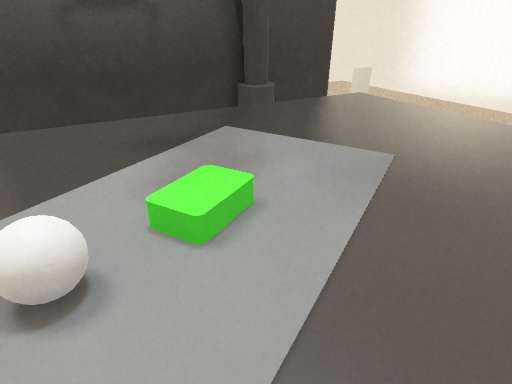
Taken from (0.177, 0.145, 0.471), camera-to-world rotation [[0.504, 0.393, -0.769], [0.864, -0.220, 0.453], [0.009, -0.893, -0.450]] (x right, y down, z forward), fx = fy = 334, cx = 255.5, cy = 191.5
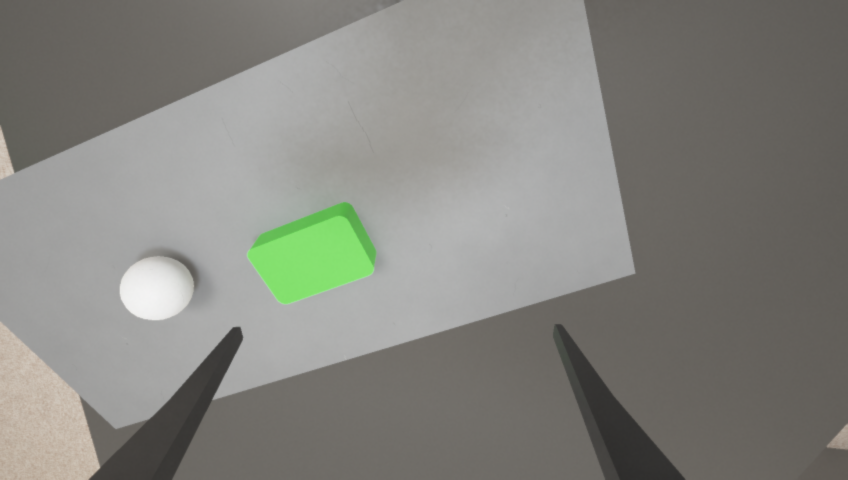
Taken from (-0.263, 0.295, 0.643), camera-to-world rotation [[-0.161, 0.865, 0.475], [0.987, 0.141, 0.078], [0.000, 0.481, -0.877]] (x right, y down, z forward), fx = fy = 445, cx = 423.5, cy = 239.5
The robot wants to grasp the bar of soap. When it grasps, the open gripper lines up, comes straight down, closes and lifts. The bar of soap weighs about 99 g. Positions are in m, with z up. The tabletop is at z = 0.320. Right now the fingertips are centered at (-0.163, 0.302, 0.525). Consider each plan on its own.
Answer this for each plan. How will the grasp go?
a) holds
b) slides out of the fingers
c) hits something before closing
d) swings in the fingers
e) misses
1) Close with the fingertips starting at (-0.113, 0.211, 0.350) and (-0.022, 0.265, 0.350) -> e
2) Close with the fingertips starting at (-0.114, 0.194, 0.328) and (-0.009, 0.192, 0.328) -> b
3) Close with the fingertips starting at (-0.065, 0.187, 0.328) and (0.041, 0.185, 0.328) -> c
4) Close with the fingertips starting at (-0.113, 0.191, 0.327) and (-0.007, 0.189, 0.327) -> b
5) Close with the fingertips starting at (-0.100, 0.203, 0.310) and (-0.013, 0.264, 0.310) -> c
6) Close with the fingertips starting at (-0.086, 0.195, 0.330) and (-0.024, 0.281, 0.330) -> a
